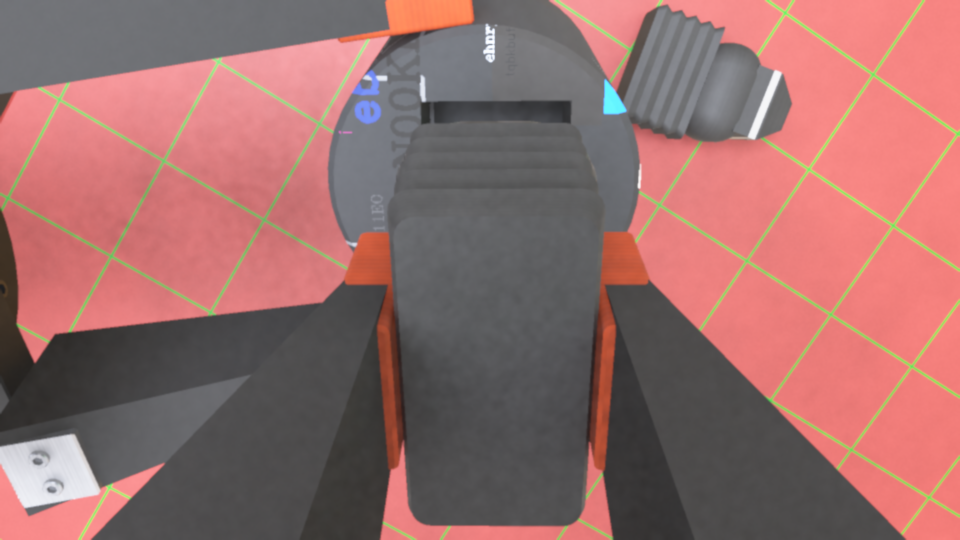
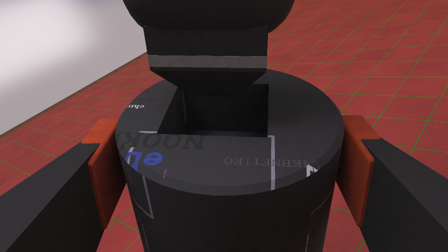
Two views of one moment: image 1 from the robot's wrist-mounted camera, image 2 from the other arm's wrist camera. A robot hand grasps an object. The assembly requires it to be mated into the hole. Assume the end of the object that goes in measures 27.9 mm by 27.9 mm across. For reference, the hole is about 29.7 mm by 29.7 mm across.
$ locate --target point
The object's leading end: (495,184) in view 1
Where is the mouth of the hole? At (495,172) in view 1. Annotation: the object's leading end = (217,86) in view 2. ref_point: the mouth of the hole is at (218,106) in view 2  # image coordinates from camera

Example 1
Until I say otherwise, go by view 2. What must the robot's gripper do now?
It's lined up and straight, so push it straight in.

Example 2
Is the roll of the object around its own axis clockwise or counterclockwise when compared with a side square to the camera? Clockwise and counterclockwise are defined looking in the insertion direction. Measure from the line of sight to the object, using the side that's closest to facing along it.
Clockwise

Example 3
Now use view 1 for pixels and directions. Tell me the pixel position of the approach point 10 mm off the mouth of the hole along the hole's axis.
(495,190)

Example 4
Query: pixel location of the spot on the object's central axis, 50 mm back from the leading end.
(496,310)

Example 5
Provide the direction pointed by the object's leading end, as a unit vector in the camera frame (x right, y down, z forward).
[0.02, -0.46, 0.89]

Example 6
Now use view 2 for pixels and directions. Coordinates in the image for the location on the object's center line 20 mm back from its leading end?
(213,17)

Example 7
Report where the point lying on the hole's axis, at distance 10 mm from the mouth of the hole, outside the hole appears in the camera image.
(216,76)

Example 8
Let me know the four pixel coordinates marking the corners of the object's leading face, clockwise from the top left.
(200,77), (238,78), (235,97), (193,96)

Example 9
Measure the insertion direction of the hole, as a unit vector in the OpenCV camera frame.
[0.04, 0.82, 0.56]

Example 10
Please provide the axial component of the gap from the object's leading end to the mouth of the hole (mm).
7 mm

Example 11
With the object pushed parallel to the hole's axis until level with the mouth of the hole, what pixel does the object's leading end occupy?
(218,106)

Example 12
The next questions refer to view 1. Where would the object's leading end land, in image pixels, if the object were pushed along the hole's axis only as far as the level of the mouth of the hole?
(495,172)
